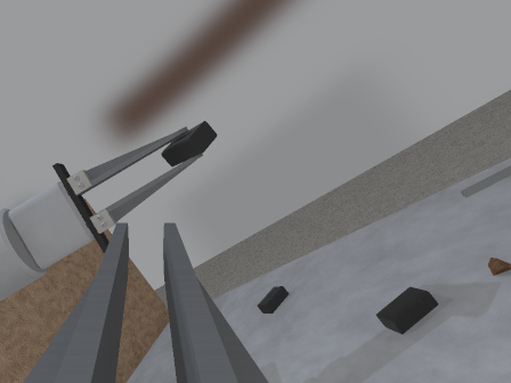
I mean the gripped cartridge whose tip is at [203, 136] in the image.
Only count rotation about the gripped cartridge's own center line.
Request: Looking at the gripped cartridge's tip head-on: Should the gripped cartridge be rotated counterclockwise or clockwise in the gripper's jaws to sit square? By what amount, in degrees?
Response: 16° clockwise
